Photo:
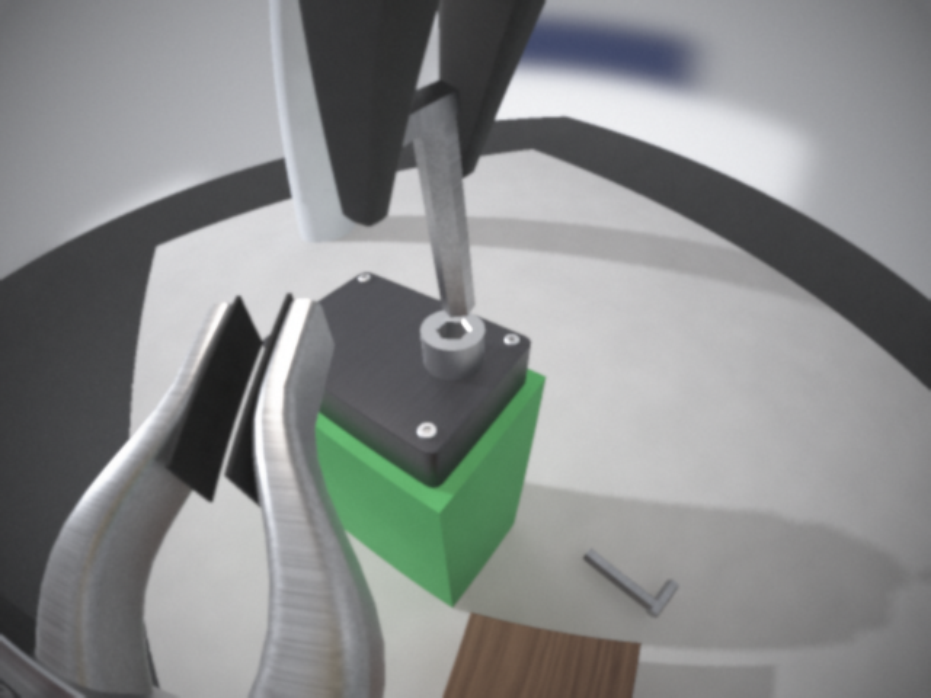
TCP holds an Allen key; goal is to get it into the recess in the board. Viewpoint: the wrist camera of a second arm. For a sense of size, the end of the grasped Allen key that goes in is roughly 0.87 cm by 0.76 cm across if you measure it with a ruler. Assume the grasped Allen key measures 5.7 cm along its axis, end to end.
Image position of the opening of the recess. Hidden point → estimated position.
[452, 328]

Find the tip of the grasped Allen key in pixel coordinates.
[458, 308]

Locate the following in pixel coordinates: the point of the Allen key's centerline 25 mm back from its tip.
[447, 226]

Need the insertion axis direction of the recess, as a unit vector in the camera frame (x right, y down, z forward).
[0.00, 0.74, 0.67]

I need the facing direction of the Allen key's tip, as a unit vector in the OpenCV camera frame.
[0.09, 0.65, 0.75]

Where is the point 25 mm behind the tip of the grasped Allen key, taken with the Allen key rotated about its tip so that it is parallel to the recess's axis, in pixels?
[457, 219]

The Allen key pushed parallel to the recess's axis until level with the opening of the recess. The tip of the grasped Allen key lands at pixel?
[459, 335]

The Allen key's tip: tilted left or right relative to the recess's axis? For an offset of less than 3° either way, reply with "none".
Right

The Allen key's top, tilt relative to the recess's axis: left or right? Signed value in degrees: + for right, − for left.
-5

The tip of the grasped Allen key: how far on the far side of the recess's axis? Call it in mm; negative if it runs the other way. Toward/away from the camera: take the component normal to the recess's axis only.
-2.9

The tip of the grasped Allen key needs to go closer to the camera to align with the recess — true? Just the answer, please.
No

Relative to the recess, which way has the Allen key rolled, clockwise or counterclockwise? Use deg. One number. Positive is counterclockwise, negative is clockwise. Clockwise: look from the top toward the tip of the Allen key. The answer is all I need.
+7

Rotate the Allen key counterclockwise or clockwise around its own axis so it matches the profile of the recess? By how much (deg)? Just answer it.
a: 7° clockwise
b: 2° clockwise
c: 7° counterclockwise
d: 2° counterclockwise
a

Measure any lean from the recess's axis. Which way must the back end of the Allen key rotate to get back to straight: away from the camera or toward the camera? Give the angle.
Away from the camera, 7°

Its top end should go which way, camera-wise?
Away from the camera.
